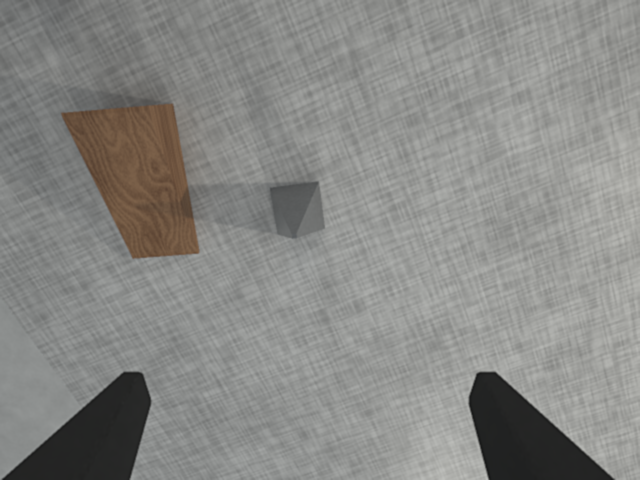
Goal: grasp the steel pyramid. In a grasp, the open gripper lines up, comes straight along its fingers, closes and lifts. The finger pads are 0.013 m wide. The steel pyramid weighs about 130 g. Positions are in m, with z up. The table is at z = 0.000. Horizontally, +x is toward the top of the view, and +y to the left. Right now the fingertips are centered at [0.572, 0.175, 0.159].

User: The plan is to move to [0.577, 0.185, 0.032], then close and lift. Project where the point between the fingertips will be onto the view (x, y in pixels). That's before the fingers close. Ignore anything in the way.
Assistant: [292, 223]

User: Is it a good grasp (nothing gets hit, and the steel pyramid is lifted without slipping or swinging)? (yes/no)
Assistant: yes
